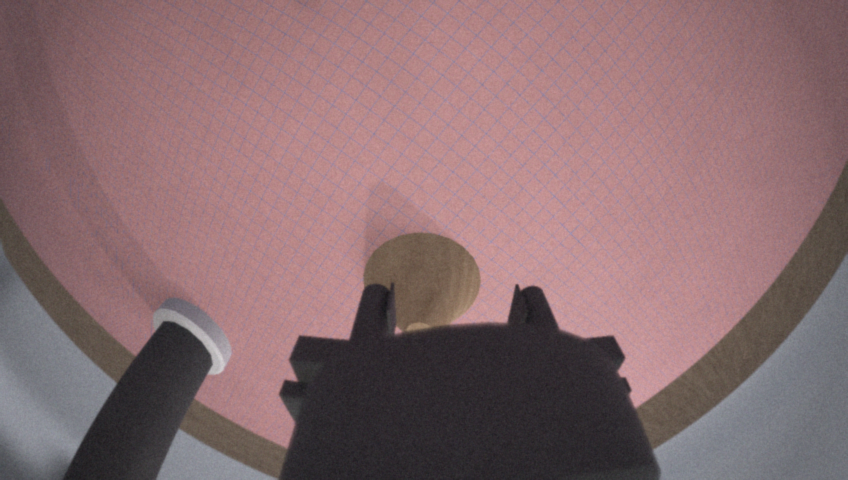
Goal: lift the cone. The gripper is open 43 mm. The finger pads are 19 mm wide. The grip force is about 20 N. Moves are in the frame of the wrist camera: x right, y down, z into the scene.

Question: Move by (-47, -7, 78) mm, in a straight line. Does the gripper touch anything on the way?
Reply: Yes.

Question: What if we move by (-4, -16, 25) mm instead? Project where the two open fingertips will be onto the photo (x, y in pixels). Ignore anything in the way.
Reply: (391, 255) and (487, 257)

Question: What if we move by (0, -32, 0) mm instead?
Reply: (395, 214) and (511, 217)
